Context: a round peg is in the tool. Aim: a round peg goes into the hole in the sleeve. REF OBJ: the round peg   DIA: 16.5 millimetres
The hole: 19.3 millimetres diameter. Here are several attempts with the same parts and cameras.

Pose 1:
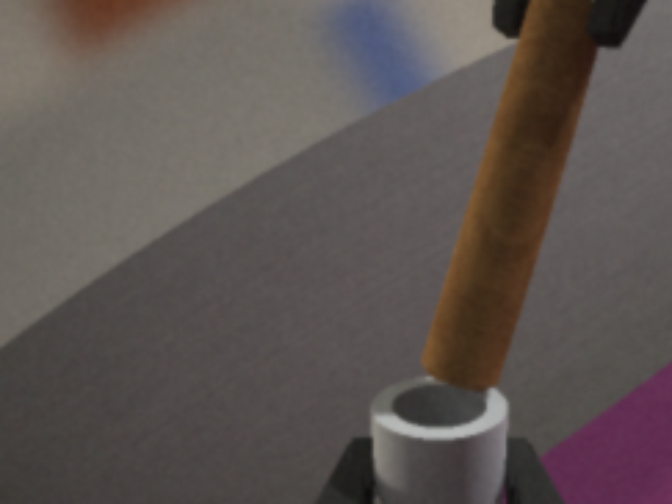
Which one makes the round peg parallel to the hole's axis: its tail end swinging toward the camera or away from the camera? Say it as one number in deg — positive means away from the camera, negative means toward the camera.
-13

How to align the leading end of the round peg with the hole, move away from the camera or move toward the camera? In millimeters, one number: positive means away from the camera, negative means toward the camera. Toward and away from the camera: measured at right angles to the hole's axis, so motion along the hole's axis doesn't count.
-4.7

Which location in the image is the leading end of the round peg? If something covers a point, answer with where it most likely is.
[456, 380]

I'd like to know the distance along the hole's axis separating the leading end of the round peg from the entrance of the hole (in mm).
3.2 mm

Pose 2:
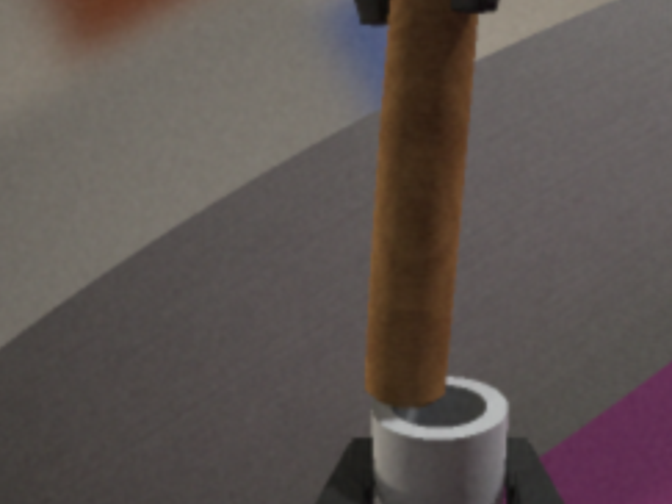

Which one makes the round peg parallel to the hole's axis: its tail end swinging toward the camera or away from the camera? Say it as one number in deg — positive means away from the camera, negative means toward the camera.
-4

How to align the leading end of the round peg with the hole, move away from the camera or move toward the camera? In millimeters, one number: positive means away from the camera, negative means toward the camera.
-2.7

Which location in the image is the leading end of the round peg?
[404, 395]

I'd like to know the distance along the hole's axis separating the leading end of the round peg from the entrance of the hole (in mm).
0.8 mm

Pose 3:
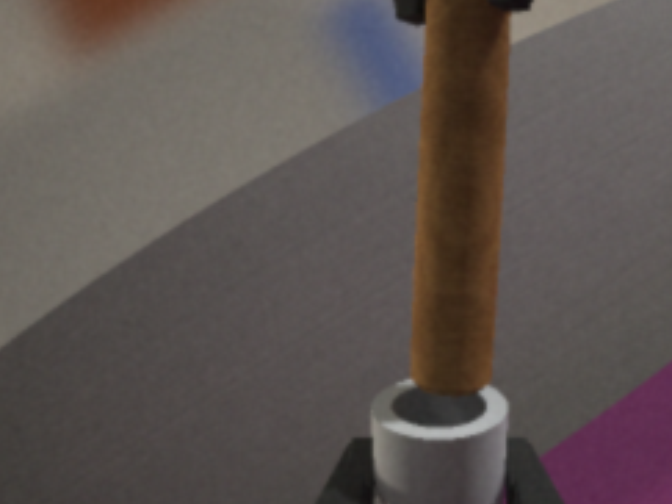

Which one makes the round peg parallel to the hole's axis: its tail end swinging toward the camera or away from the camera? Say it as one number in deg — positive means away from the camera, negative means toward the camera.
-8

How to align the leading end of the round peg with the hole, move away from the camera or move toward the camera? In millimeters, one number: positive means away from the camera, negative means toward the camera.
-3.0

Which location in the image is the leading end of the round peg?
[450, 386]

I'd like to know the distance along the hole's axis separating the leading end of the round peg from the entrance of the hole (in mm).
2.6 mm

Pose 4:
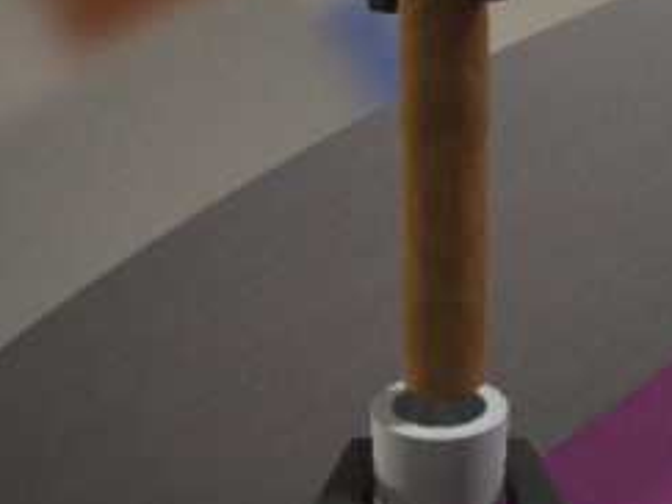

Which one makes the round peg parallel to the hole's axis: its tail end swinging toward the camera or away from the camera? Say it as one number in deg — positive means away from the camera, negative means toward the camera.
-2

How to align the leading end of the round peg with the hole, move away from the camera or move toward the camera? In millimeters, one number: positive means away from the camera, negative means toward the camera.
-2.0

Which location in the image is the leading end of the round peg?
[443, 387]

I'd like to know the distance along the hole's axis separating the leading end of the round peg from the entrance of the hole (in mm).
2.8 mm

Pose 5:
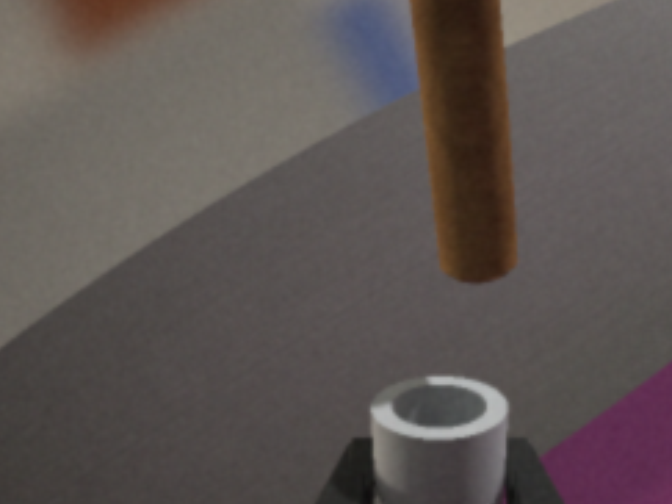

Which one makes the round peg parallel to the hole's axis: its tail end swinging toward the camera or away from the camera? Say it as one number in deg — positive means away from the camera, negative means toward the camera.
11

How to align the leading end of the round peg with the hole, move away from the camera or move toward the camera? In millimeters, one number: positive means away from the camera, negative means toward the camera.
-16.2

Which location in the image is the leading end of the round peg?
[479, 269]

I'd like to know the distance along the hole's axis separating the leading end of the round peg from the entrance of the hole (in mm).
23.7 mm

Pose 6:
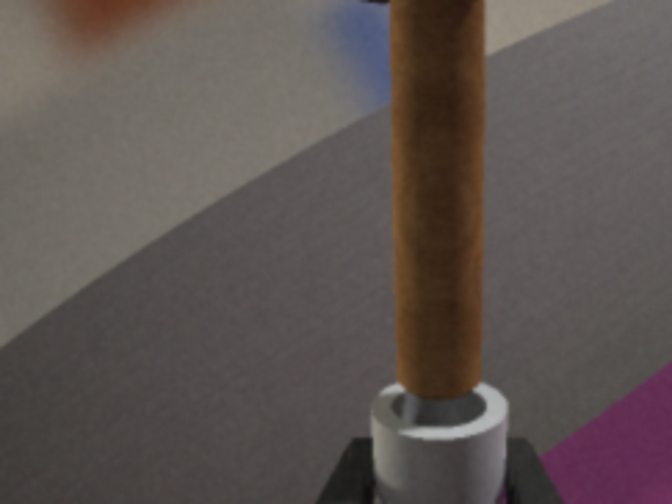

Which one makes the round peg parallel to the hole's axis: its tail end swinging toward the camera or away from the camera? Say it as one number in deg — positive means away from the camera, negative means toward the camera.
0

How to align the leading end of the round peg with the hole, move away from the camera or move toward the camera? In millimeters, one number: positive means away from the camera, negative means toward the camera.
0.0

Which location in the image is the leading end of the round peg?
[439, 386]

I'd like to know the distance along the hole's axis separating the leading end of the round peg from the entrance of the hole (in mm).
4.0 mm
